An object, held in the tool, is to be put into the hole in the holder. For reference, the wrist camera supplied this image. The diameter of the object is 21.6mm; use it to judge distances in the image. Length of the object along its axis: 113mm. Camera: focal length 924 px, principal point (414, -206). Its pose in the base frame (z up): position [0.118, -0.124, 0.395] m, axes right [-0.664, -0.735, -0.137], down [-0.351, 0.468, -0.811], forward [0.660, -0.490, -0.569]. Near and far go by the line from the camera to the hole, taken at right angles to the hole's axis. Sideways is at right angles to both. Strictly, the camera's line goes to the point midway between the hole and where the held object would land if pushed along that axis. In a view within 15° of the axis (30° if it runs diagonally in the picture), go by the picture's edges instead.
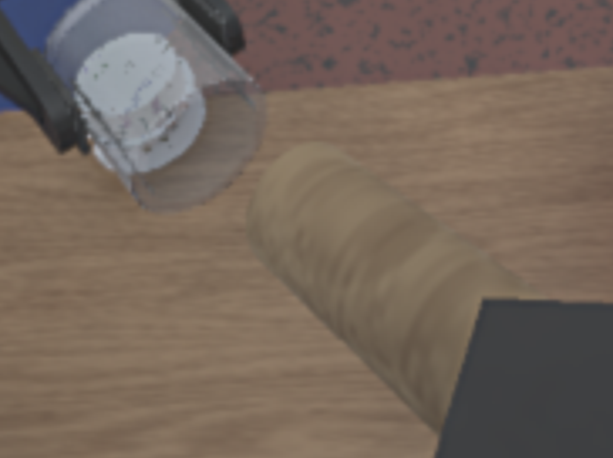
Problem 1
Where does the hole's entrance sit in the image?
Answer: (204, 146)

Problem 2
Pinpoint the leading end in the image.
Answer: (294, 198)

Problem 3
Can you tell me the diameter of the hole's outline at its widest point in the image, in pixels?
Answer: 137 px

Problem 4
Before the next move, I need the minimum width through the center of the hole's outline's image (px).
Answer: 80 px

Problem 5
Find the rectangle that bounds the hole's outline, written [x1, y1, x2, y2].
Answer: [145, 90, 257, 202]

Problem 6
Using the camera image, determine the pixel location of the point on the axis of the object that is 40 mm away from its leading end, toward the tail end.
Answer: (445, 324)

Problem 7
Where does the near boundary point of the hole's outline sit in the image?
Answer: (175, 115)

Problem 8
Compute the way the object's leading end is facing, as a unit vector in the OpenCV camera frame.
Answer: [-0.63, -0.11, 0.77]

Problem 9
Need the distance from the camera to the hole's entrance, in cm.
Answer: 18.8 cm

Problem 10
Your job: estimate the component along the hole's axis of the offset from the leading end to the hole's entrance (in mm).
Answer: 21.0 mm

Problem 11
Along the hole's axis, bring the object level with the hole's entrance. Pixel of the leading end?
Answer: (230, 128)

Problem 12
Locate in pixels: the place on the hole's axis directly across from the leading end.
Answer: (266, 219)

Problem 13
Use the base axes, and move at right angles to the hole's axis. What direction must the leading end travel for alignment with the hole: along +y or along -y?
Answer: +y

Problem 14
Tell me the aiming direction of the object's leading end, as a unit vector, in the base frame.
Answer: [0.96, 0.03, -0.27]

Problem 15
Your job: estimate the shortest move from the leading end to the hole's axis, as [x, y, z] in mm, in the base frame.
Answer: [0.0, 5.8, 0.5]

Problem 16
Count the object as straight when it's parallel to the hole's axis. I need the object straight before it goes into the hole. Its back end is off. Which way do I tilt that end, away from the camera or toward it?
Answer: Away from the camera.
